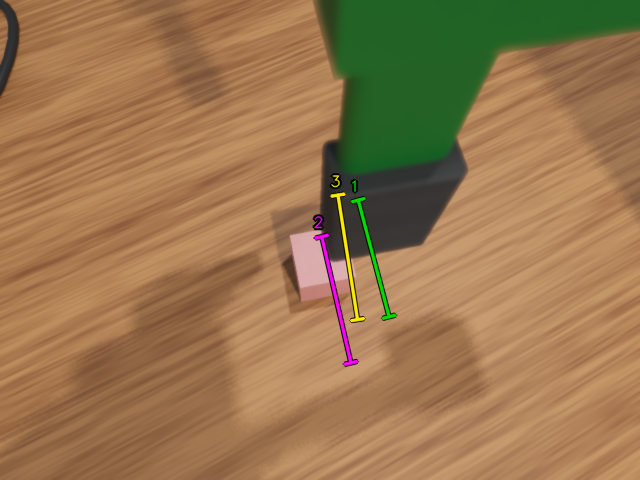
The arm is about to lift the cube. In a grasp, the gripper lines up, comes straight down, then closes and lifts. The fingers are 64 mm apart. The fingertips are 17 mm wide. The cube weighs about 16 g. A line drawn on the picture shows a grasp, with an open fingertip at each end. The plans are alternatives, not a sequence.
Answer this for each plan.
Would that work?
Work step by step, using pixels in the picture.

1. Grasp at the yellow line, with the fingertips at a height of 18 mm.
Open fingertips: [338, 195] and [357, 319]
Way in: clear.
The fingers overlap it by 8 mm from their tips.
Width at the pads: 26 mm
Once gripped, the pads press on it head-on.
Weight: about 16 g
Center of mass: [321, 264], 10 mm horizontally from the middle of where it's gripped
The pads can hold that.
Answer: Yes.

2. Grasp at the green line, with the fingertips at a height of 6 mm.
Open fingertips: [358, 200] and [389, 316]
Way in: clear.
Between the pads: nothing. They close 6 mm to the side of it.
Answer: No.
